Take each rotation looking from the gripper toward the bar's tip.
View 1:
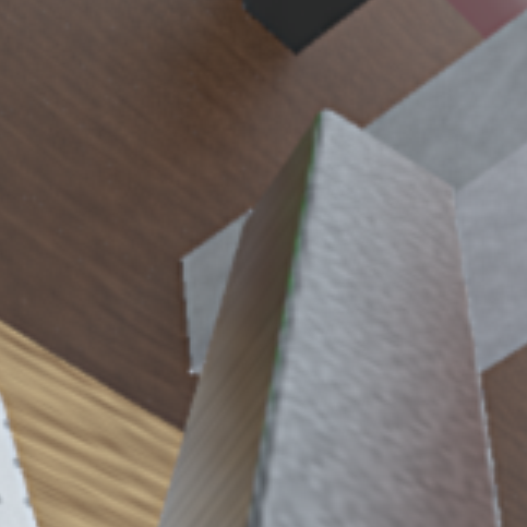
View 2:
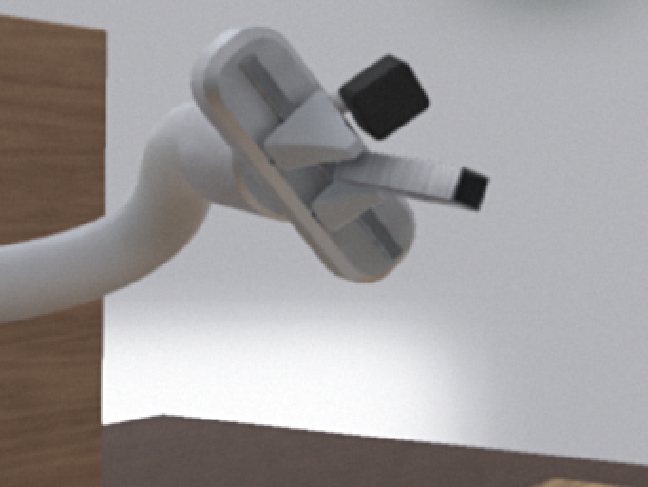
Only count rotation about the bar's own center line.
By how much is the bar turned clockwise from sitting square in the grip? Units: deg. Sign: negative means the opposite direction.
29
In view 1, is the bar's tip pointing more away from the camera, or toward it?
away
